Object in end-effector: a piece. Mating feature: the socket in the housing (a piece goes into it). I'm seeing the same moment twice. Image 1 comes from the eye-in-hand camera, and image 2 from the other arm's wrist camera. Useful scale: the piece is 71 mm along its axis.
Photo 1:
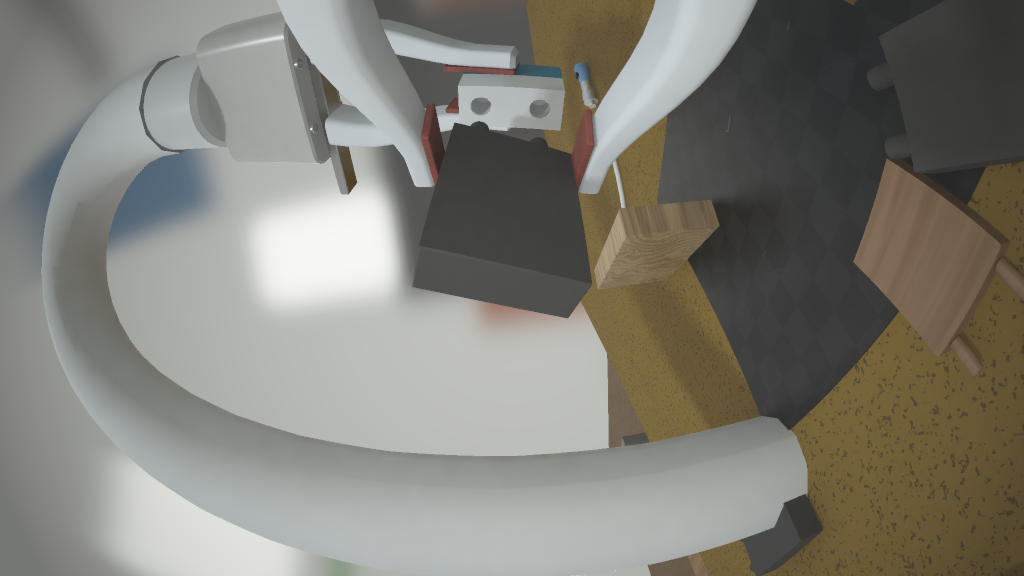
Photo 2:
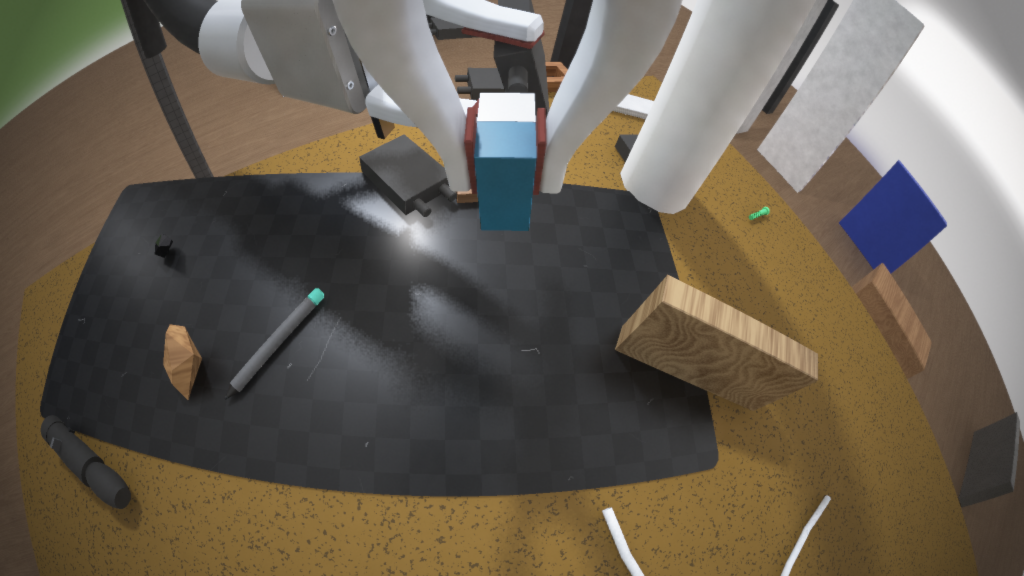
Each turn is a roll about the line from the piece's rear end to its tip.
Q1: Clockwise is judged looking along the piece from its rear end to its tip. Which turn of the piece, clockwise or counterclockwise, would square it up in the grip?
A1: Counterclockwise
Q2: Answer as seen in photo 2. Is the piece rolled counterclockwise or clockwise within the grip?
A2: Counterclockwise
